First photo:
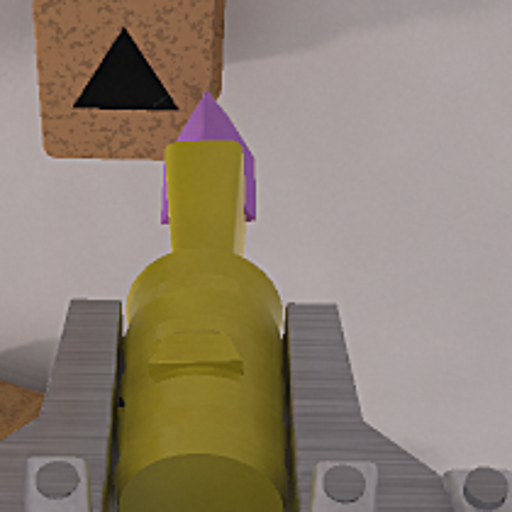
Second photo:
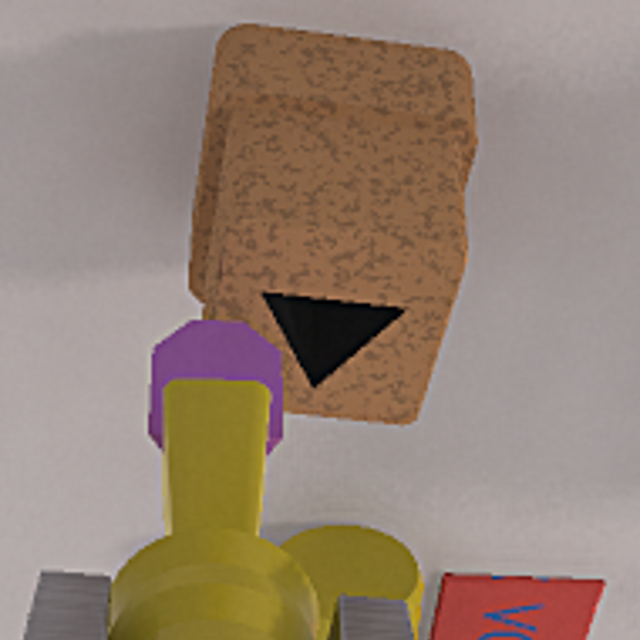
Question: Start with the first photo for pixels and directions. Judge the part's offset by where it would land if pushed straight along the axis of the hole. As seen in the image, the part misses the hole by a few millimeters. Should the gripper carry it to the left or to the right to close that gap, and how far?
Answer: To the left, 12.8 mm

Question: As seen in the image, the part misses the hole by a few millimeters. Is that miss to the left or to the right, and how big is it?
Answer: To the right, 12.8 mm

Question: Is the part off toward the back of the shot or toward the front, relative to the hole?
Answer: Toward the back

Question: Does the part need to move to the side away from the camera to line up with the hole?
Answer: No

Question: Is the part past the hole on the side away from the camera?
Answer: Yes

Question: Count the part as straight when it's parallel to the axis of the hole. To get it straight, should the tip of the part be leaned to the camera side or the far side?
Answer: Lean it 6° to the far side.

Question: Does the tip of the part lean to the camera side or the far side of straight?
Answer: It leans to the camera side, by 6°.

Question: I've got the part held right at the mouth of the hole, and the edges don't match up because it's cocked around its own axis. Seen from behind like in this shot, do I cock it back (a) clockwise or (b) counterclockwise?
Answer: a

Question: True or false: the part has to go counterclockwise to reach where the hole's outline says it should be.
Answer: False.
